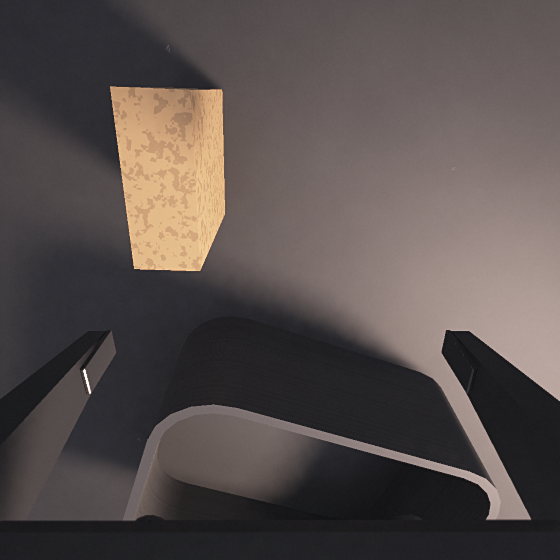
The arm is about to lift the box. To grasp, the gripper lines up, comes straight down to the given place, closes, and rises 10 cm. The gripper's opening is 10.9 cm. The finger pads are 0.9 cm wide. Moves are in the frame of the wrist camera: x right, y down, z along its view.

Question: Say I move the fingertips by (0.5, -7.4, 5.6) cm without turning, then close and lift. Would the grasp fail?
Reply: Yes.
